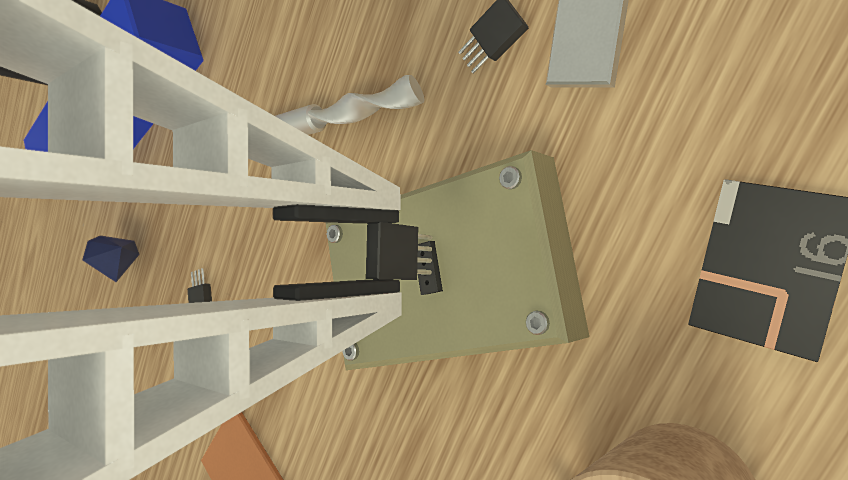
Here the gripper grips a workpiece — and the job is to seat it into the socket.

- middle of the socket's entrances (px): [424, 268]
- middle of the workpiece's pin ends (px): [430, 254]
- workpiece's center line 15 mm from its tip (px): [385, 251]
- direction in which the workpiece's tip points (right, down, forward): [0.61, 0.07, 0.79]
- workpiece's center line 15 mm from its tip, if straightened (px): [385, 254]
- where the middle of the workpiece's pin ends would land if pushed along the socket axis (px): [472, 255]

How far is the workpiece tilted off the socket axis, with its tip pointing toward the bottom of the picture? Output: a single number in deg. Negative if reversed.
2

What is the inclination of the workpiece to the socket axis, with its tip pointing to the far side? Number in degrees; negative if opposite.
-1

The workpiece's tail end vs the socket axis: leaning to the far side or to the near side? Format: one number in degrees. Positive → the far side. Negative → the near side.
1

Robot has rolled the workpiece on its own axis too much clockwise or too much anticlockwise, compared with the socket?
clockwise

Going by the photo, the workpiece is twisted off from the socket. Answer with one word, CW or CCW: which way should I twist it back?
CCW

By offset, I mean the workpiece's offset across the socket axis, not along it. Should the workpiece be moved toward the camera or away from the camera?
away from the camera

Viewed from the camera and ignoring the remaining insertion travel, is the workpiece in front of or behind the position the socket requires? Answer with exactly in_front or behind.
in_front
